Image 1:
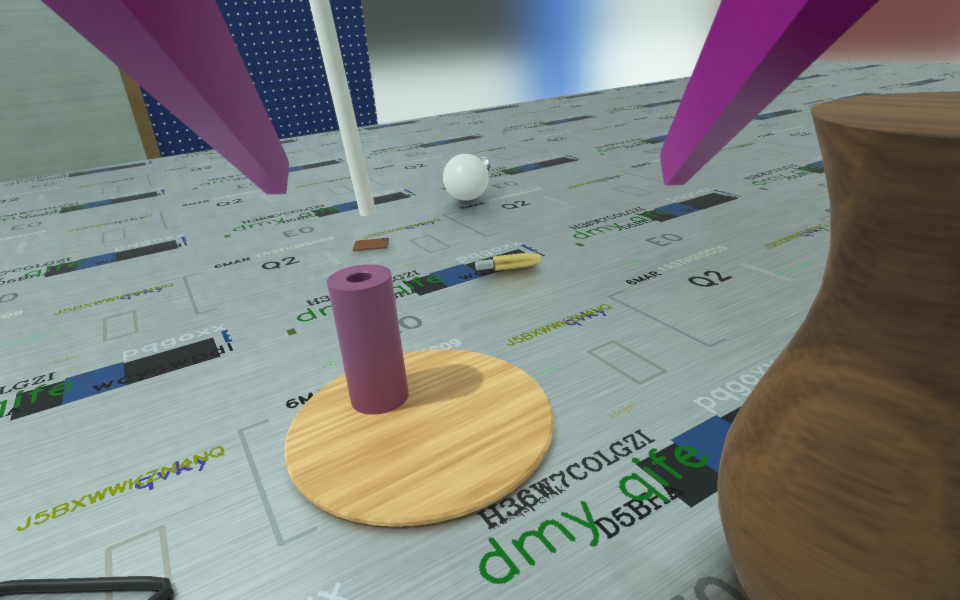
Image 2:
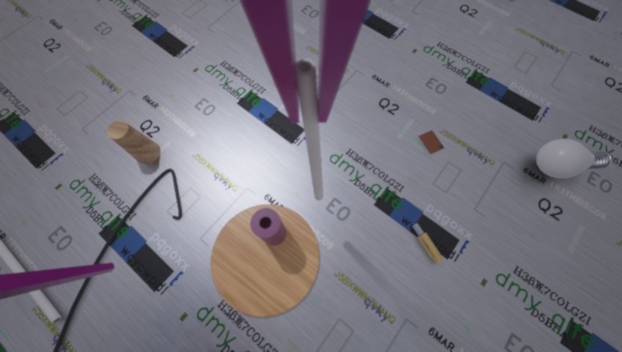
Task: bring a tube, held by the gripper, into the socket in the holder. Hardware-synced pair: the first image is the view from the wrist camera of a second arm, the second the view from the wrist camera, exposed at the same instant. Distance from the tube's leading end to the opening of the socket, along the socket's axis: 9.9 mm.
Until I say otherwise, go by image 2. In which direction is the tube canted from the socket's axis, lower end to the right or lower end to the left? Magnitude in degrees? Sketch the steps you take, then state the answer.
Lower end at (318, 196)
50 mm back along its center line: (315, 168)
If it were straight, that would be at (320, 172)
The difference has a component of 4.8 px to the left
At about 1.74 px/mm, that's 4.8 / 1.74 = 2.8 mm
Its upper end leans asin(2.8 / 50) = 3° that way, so its lower end points to the right
Answer: right, 3°

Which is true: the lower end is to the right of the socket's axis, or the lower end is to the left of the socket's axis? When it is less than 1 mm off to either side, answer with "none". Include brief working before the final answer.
Lower end at (318, 196), socket at (265, 222)
Gap along the axis ≈ 9.9 mm
Pushed straight in, it lands at (318, 199)
Its miss has a component of 52.7 px to the right
Scale that way ≈ 1.3 px/mm
Offset = 52.7 / 1.3 = 40.5 mm
Answer: right

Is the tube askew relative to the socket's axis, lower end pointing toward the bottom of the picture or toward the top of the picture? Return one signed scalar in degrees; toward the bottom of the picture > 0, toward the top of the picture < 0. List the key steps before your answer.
Lower end at (318, 196)
50 mm back along its center line: (315, 168)
If it were straight, that would be at (320, 172)
The difference has a component of 3.7 px toward the top of the picture
At about 1.62 px/mm, that's 3.7 / 1.62 = 2.3 mm
Its upper end leans asin(2.3 / 50) = 3° that way, so its lower end points toward the bottom of the picture
Answer: 3

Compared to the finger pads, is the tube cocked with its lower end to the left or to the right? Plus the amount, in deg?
right, 3°

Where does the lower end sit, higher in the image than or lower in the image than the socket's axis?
higher

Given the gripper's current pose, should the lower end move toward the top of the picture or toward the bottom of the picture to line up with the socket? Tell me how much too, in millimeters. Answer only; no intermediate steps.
down, 17.8 mm
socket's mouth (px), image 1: (359, 276)
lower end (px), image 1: (368, 213)
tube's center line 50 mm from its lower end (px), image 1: (339, 87)
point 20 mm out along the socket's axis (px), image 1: (350, 223)
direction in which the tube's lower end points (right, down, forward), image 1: [0.13, 0.87, 0.47]
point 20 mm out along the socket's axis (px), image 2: (260, 217)
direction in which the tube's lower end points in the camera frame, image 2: [0.06, 0.39, 0.92]
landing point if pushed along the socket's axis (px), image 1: (371, 235)

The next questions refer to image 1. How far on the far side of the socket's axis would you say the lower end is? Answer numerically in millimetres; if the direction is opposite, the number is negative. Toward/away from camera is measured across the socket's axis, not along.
43.6

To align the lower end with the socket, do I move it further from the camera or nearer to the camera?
nearer
